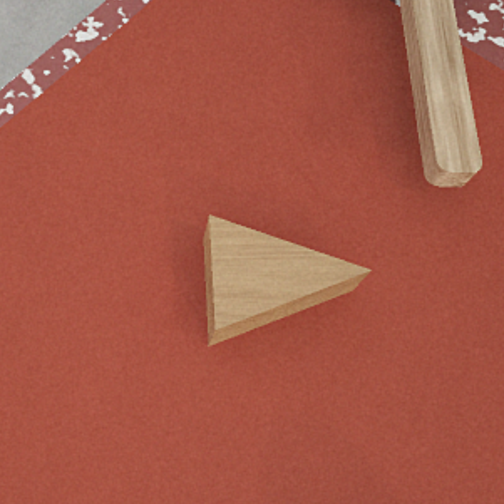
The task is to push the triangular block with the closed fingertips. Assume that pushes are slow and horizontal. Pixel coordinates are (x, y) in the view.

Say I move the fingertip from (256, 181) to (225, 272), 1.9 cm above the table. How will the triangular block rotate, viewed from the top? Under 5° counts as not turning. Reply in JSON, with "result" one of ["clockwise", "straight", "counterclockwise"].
{"result": "counterclockwise"}
